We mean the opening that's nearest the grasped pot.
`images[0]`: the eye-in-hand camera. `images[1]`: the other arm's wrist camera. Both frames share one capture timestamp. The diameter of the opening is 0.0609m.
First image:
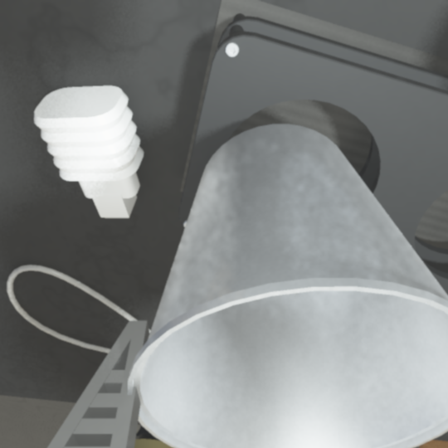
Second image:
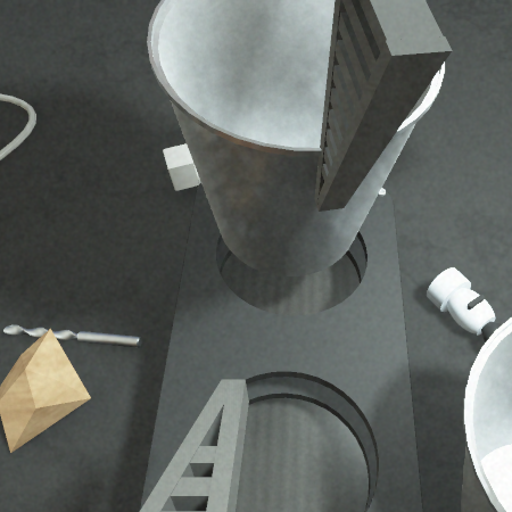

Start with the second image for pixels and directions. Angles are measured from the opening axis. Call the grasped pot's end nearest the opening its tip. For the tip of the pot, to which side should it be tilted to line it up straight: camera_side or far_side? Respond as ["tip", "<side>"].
["tip", "camera_side"]

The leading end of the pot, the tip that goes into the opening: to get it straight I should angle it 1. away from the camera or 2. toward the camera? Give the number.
2

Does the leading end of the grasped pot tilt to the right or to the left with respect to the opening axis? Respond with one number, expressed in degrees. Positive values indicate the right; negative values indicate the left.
0

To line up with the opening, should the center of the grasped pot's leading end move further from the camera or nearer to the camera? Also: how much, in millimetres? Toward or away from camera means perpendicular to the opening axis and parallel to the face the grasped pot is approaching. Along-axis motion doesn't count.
8.3 mm nearer

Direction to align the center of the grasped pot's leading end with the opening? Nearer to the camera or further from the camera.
Nearer

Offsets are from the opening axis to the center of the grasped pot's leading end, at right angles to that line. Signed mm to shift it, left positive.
-2.5 mm

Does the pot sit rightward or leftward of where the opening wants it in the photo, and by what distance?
Leftward, 2.5 mm
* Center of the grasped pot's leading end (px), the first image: [274, 192]
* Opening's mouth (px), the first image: [297, 176]
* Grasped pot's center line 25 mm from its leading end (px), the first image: [281, 238]
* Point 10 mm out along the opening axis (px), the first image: [298, 191]
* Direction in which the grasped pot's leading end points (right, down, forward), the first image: [0.00, -0.69, 0.73]
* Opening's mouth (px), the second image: [292, 251]
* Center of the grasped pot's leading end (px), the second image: [288, 216]
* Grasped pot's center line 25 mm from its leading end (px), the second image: [291, 175]
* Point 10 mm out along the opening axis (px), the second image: [293, 235]
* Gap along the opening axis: 11.4 mm
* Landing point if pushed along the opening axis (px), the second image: [287, 235]
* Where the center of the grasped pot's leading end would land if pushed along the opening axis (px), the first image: [274, 176]
